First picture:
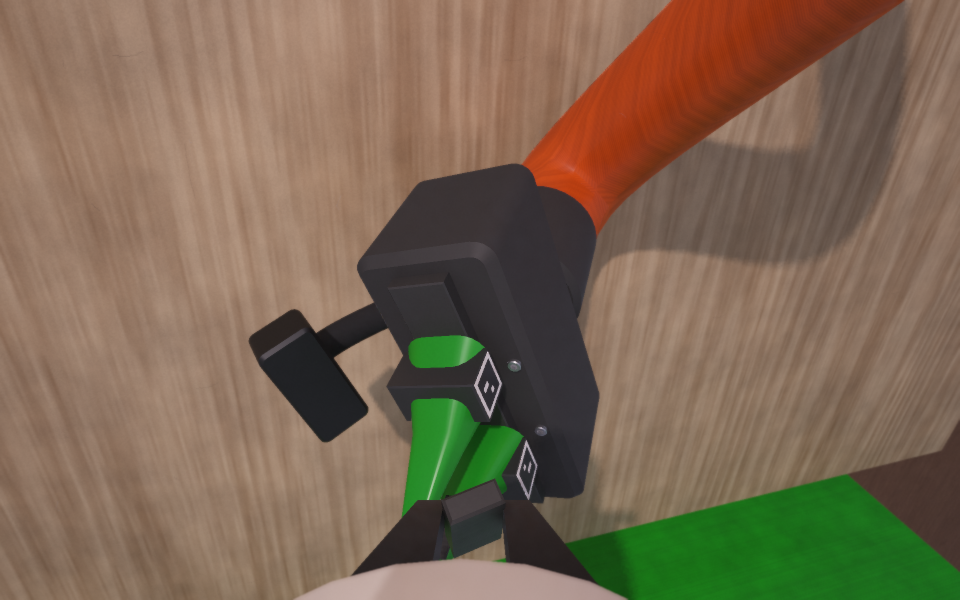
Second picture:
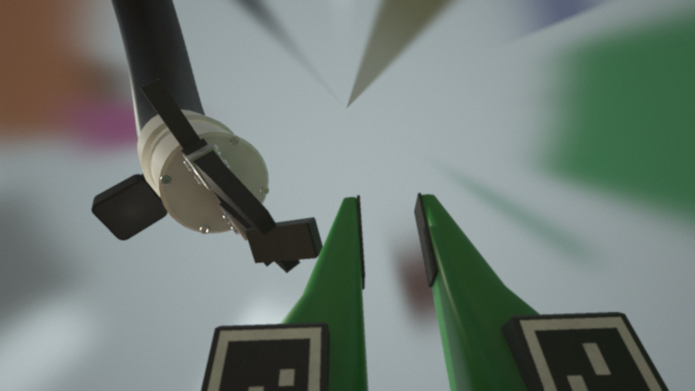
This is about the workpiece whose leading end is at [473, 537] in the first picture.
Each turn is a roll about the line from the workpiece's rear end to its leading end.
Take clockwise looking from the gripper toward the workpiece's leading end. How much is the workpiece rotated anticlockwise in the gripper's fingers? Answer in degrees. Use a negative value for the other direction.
22
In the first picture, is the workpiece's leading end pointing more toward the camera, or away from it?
away
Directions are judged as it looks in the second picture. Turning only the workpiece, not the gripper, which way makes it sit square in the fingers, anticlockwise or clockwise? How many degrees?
22 degrees anticlockwise
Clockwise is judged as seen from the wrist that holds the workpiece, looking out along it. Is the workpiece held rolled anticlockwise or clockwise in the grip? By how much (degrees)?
22 degrees anticlockwise
